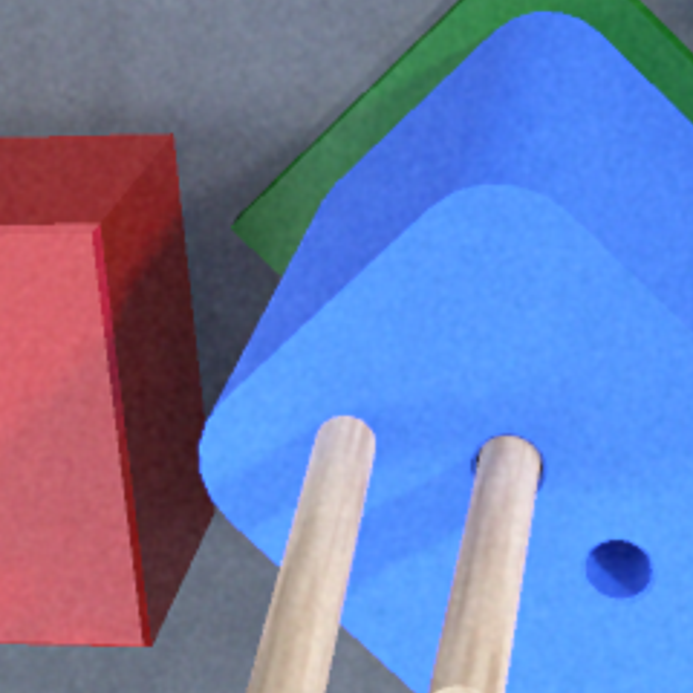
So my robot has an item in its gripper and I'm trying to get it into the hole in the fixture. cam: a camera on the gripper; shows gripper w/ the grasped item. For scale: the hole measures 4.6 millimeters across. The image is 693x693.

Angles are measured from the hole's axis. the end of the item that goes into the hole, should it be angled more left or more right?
right
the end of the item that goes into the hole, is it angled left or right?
left
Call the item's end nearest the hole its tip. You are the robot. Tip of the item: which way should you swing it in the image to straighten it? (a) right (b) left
a
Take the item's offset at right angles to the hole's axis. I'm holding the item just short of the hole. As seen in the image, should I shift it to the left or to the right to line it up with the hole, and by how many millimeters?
To the right, 20.3 mm
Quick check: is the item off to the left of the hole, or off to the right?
It's off to the left.
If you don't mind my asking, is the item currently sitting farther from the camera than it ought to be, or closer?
closer
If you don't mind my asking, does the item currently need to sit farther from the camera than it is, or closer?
farther
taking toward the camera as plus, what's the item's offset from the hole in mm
+5.3 mm
